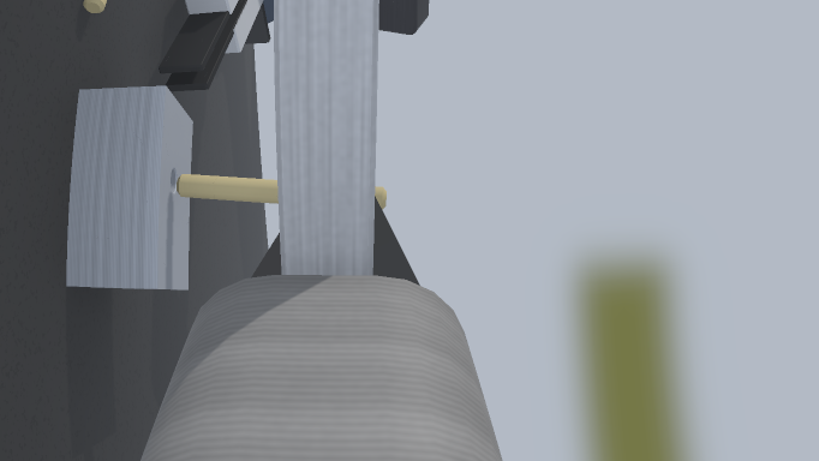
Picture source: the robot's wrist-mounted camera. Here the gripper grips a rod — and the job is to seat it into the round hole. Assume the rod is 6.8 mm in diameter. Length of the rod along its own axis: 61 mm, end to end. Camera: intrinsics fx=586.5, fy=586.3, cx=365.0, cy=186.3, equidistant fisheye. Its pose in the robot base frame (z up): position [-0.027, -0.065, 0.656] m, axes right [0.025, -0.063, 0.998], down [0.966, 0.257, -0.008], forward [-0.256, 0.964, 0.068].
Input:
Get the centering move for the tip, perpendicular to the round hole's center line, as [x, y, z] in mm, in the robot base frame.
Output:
[-2.1, 2.6, 0.0]
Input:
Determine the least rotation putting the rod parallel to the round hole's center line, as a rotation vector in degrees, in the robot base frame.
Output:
[-3, -5, 0]
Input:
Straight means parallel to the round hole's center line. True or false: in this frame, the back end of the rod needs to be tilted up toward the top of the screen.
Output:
True
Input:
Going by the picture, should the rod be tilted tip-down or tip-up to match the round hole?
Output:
tip-down
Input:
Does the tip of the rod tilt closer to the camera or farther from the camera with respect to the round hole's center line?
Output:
Farther
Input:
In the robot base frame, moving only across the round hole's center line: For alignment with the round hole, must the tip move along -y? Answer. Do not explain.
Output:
No
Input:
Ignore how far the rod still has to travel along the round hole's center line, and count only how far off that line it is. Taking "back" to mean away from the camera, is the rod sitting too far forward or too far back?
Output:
too far forward
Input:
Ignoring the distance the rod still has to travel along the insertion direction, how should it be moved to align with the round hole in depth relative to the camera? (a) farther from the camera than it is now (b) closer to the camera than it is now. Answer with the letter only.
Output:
a
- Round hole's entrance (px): (174, 180)
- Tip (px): (178, 185)
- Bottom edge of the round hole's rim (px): (174, 192)
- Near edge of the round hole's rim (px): (171, 180)
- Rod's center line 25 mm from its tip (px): (260, 190)
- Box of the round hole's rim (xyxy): [171, 169, 177, 192]
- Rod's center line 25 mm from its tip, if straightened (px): (261, 184)
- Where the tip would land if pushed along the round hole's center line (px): (171, 185)
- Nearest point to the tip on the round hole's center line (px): (181, 180)
